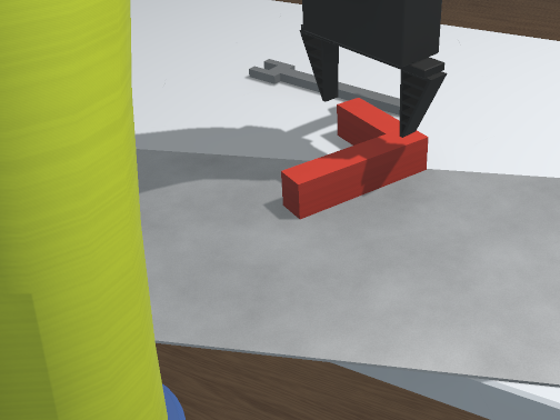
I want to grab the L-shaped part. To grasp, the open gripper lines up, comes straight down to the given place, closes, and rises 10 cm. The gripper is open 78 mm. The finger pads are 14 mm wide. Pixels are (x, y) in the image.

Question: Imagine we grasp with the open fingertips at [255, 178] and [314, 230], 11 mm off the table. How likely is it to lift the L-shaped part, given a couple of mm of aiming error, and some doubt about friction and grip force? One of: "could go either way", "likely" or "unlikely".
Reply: could go either way
